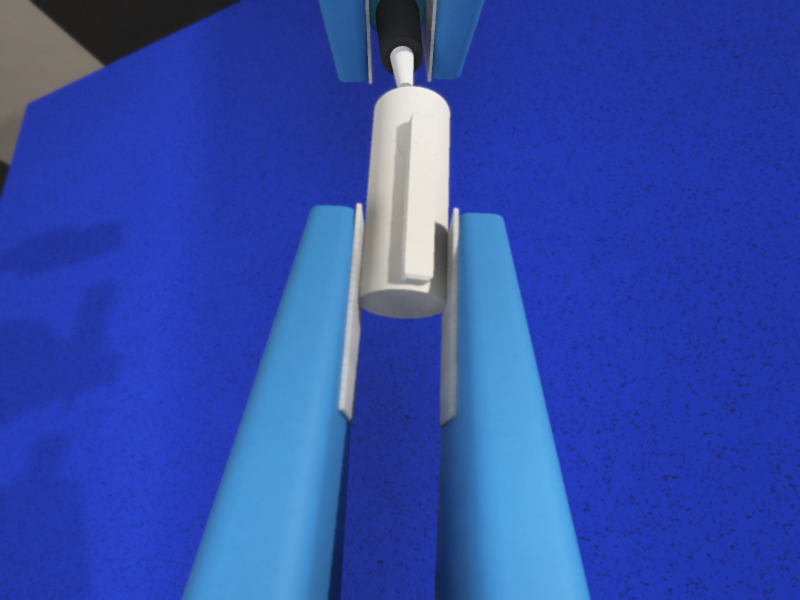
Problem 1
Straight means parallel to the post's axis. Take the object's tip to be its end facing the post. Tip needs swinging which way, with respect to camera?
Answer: Away from the camera.
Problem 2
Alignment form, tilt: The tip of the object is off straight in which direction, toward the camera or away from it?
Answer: The tip is off straight by 8° toward the camera.
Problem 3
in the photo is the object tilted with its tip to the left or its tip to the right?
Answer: right
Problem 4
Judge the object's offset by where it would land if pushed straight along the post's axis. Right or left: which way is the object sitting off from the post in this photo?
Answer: right
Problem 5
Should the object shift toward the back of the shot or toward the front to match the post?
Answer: Toward the back
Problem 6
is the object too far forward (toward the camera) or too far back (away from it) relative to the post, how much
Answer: too far forward, 4 mm
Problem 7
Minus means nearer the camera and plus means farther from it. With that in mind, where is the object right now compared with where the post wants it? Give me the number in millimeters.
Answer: -4 mm
